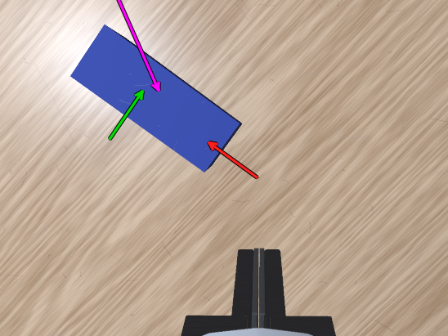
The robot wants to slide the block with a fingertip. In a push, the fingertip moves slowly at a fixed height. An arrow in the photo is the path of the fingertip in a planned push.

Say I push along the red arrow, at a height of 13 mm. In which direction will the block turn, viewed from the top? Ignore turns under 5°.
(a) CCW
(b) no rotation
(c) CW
b
